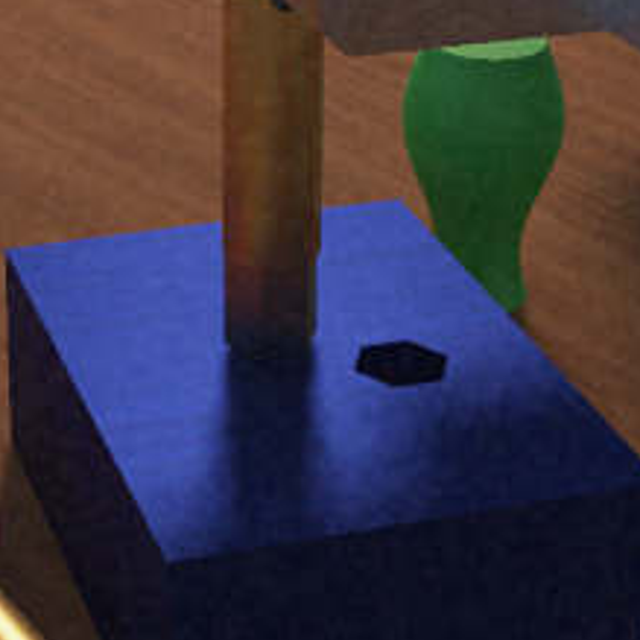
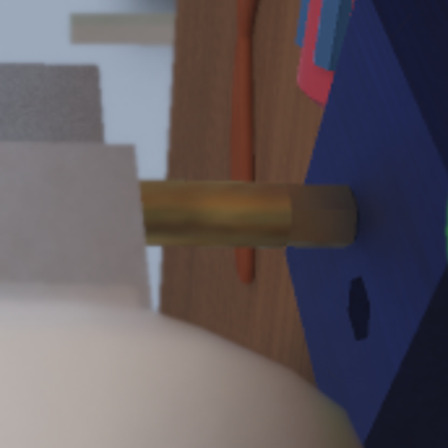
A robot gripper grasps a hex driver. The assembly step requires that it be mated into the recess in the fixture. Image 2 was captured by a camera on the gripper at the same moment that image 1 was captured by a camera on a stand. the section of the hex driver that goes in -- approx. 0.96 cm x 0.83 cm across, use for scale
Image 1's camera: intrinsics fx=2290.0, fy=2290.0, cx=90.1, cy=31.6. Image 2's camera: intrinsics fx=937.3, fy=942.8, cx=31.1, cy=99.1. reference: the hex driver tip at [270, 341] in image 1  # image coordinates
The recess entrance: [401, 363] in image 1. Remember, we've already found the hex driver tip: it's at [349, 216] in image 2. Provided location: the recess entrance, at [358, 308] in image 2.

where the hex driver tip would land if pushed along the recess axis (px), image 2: [351, 216]
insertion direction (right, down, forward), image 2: [1.00, 0.01, -0.01]
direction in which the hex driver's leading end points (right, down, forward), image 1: [0.02, 0.95, 0.32]
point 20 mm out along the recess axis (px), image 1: [408, 174]
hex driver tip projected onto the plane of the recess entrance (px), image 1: [270, 344]
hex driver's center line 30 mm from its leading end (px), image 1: [273, 53]
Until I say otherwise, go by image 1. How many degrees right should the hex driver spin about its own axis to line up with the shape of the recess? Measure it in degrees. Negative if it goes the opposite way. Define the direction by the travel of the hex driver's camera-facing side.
+0.1
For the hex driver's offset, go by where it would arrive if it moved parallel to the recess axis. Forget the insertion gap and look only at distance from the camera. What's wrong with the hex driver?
Too far from the camera.
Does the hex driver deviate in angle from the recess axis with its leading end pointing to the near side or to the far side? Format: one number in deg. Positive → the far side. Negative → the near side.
-1.7
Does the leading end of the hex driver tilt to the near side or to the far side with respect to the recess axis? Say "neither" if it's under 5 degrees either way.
neither
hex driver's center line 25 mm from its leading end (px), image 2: [179, 213]
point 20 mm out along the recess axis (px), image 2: [218, 307]
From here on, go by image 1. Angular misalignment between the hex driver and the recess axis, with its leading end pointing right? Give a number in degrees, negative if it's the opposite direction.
+0.3
